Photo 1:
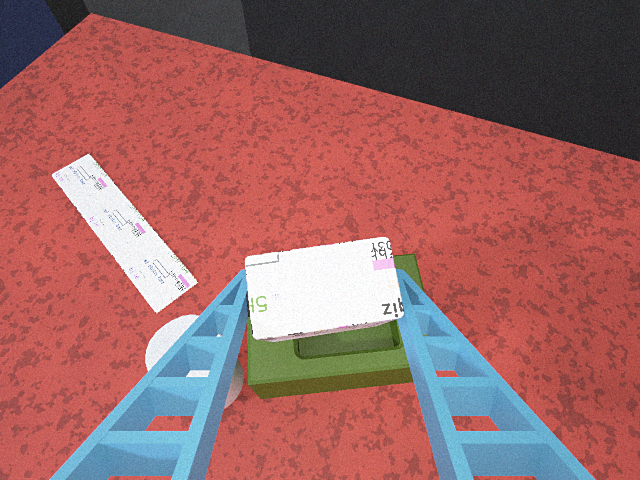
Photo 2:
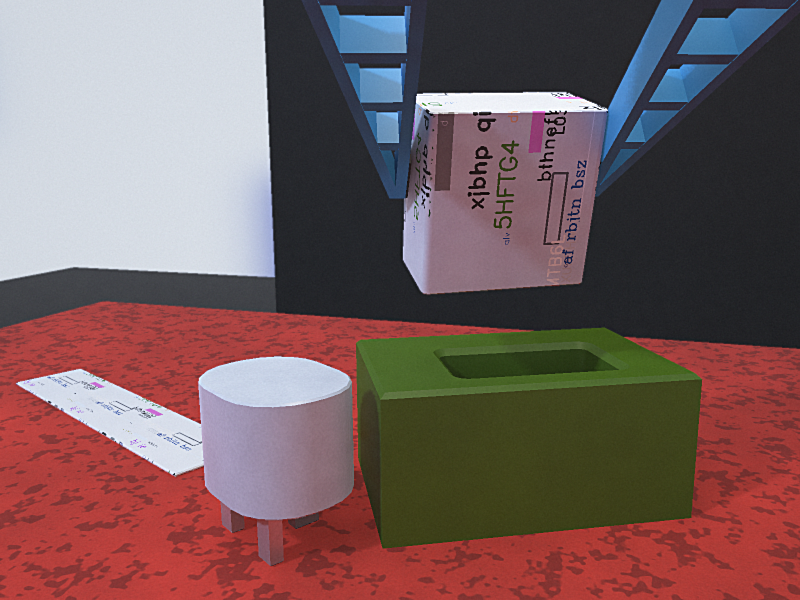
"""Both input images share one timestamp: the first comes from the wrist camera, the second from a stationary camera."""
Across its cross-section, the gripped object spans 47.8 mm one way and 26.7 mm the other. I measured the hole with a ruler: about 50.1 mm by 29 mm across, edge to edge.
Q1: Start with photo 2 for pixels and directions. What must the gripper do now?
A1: Tilt the gripped object's top 4° left and 14° away from the camera, pivoting on its bottom. Turn it 3° clockwise, as seen from its top. Shift the gripped object 11.9 mm right and 3.7 mm away from the camera. Then slide it straight in.
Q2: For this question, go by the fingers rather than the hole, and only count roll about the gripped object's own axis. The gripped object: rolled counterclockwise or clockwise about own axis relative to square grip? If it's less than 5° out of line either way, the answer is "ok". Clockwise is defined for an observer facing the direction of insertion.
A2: counterclockwise
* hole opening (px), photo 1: [346, 321]
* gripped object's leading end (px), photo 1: [321, 302]
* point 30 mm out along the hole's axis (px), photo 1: [350, 298]
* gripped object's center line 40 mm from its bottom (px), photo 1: [322, 290]
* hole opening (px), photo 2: [527, 358]
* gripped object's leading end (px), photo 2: [489, 270]
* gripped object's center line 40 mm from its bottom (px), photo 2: [501, 135]
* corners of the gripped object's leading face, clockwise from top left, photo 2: [401, 258], [547, 249], [583, 284], [422, 295]
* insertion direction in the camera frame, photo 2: [0.01, 0.98, 0.19]
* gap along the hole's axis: 27.6 mm
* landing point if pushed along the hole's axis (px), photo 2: [488, 360]
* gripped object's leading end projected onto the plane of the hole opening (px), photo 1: [321, 323]
